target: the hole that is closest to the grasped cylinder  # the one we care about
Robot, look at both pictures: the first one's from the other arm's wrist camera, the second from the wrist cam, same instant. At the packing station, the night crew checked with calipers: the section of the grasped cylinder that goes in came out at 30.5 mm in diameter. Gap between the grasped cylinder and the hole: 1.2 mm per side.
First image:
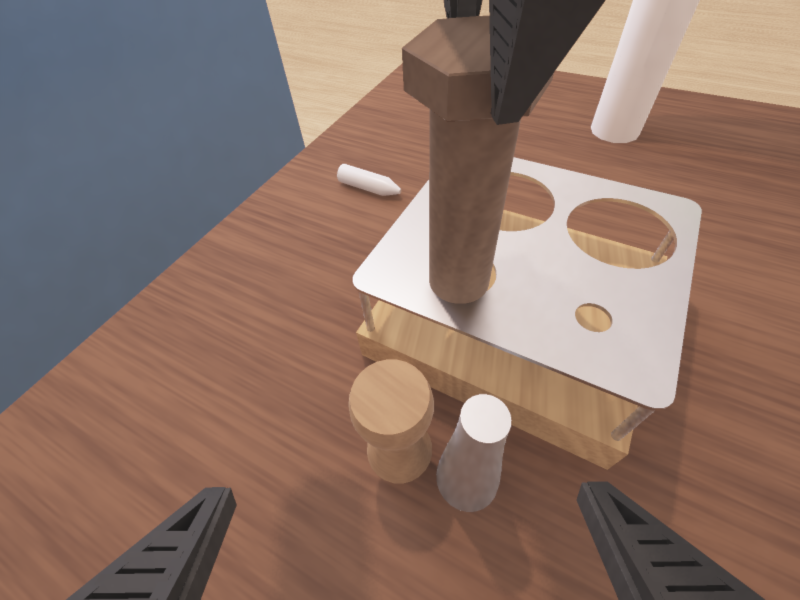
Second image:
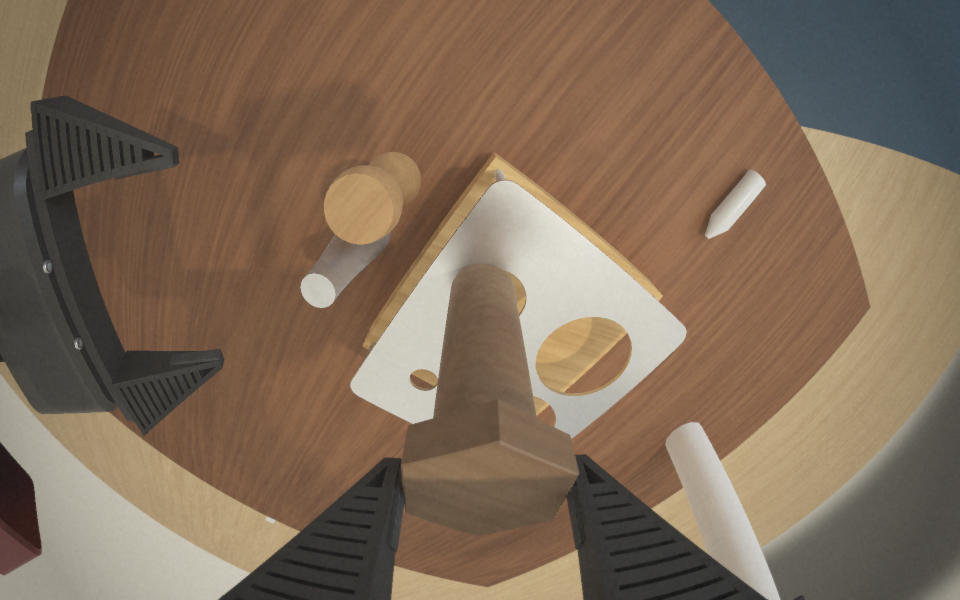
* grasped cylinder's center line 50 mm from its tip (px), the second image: (483, 357)
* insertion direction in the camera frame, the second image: [0.00, -0.48, 0.88]
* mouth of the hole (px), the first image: (464, 271)
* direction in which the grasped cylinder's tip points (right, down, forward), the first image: [0.06, 0.61, 0.79]
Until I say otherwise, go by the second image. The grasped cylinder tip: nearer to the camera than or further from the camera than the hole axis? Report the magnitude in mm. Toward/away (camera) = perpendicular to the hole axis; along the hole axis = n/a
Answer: nearer, 4.2 mm
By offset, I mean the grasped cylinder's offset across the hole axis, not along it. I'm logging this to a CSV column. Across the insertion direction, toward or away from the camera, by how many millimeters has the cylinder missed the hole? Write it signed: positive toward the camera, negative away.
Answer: 4.2
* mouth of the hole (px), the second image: (492, 299)
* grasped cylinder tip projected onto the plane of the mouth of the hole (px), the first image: (458, 280)
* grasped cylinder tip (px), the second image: (482, 292)
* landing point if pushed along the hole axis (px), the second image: (482, 292)
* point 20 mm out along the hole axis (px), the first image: (467, 244)
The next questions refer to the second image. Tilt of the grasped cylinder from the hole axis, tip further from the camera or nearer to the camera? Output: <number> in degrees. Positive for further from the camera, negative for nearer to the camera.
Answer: 0
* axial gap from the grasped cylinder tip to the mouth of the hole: 0.3 mm
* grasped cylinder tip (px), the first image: (458, 279)
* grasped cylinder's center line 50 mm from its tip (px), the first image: (466, 200)
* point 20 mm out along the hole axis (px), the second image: (494, 321)
